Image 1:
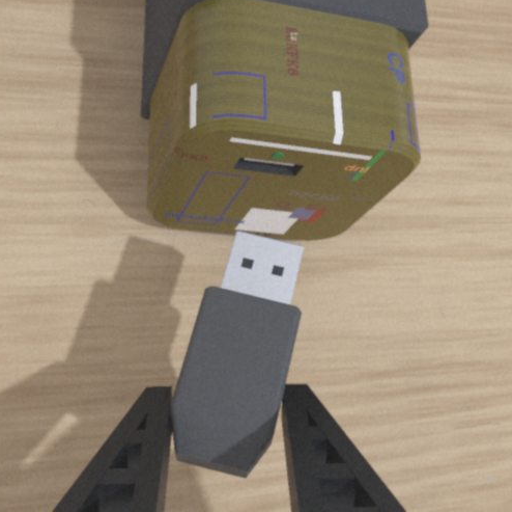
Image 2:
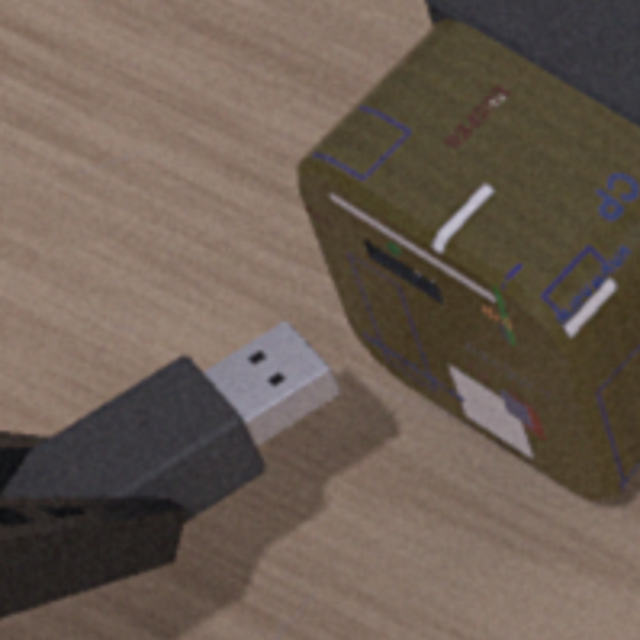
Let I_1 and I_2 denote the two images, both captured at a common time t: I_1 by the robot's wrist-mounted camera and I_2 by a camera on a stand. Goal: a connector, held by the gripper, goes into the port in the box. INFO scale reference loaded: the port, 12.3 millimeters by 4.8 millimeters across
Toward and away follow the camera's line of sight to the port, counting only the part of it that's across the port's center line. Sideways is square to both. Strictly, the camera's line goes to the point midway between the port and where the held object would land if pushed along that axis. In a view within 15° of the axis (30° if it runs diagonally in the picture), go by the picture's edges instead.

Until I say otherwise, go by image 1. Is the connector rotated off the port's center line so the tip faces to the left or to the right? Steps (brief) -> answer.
Tip at (269, 243)
30 mm back along its center line: (225, 410)
If it were straight, that would be at (274, 419)
The difference has a component of 48.1 px to the left
At about 6.31 px/mm, that's 48.1 / 6.31 = 7.6 mm
Its back end leans asin(7.6 / 30) = 15° that way, so its tip points to the right
Answer: Right
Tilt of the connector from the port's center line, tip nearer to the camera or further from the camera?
Further
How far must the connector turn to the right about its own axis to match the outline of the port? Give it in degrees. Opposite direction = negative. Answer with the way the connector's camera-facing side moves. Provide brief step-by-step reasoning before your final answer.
Across its tip, its midline runs from (236, 235) to (302, 251)
Matched to the port, that would run from (237, 231) to (300, 255)
So it's rolled about 16° to the left
Answer: 16
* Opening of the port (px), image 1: (268, 167)
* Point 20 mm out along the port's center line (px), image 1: (271, 270)
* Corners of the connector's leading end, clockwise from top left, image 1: (236, 229), (304, 245), (301, 256), (236, 240)
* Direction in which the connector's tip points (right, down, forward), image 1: [0.23, -0.85, 0.48]
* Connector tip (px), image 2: (314, 355)
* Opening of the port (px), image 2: (403, 271)
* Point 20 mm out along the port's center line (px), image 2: (290, 388)
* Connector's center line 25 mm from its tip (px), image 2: (131, 471)
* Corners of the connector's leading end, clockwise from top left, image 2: (286, 318), (330, 366), (343, 392), (298, 344)
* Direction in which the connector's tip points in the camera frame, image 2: [0.78, -0.50, 0.38]
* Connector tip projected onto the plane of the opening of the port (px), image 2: (399, 266)
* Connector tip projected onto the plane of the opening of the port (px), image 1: (267, 165)
